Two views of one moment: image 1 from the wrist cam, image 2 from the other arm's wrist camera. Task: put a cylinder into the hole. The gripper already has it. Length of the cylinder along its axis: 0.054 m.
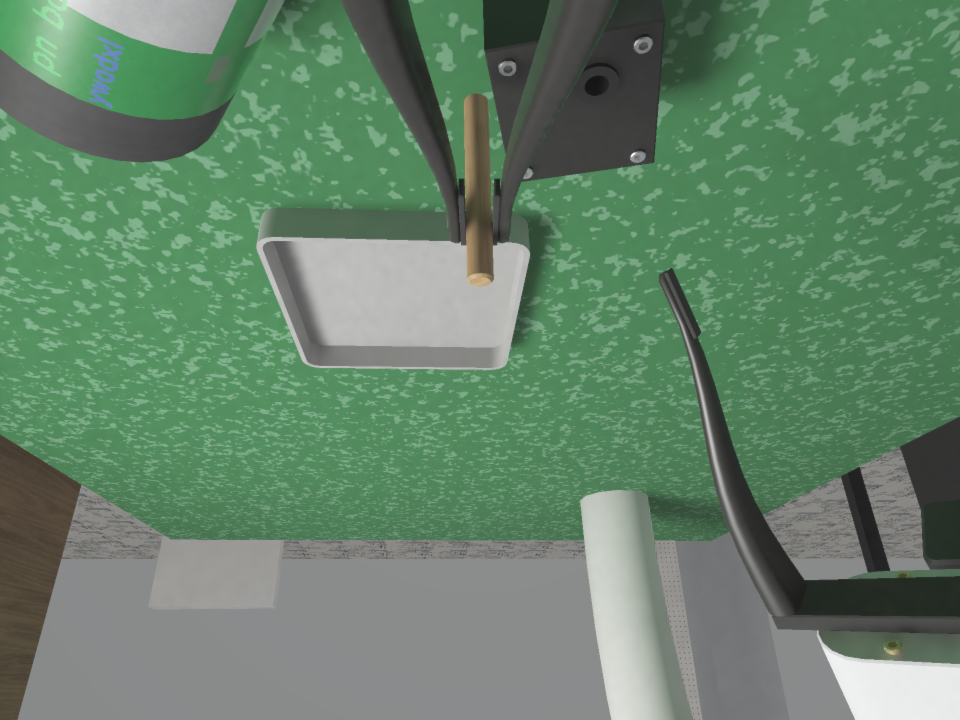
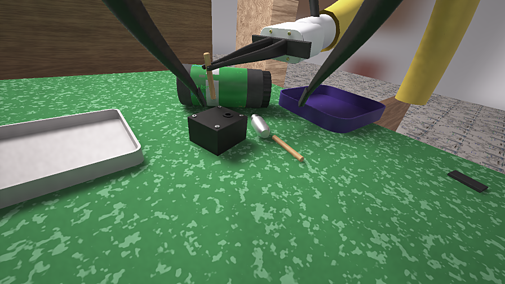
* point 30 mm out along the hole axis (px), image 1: (608,166)

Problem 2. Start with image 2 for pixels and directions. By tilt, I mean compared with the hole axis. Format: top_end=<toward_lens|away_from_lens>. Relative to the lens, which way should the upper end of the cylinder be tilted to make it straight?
top_end=away_from_lens
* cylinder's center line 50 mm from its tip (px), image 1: (480,267)
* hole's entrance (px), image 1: (596,85)

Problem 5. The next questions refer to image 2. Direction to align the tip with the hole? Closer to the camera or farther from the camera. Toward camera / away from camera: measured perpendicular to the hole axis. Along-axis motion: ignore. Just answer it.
closer

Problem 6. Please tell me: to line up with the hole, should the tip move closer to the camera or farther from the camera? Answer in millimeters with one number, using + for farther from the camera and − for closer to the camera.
-29

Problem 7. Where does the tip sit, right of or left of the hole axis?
left

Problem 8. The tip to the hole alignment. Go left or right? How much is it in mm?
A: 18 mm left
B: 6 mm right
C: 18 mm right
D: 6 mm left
C
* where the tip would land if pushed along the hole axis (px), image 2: (213,104)
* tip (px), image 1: (476,100)
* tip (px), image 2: (213,98)
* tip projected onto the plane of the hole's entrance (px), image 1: (475,79)
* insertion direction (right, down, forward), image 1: [-0.02, -0.89, 0.45]
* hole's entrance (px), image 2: (228,114)
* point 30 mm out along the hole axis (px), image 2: (228,89)
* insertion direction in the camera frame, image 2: [-0.09, 0.84, 0.53]
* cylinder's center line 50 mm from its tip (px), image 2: (207,56)

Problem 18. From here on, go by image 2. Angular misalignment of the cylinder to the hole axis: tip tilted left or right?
right

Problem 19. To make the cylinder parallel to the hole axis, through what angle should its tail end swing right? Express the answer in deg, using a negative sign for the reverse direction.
7

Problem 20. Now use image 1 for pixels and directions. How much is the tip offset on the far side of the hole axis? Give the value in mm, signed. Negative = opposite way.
-8

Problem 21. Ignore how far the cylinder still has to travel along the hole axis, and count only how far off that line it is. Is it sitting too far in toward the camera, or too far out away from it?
Too far in toward the camera
